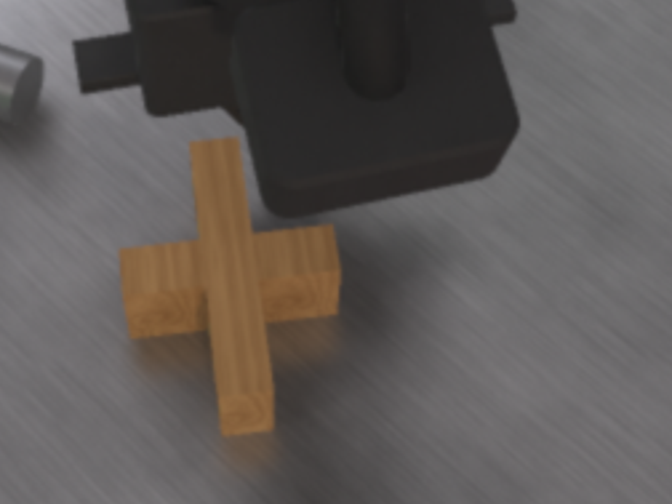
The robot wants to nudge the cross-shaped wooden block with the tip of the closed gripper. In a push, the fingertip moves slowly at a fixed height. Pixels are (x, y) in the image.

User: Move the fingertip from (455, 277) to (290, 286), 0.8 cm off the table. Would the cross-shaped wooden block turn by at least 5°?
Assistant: No.

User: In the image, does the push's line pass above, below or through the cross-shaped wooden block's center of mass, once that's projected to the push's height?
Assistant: Through it

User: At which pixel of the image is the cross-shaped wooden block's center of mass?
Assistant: (230, 282)

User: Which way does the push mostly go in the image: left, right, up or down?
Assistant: left
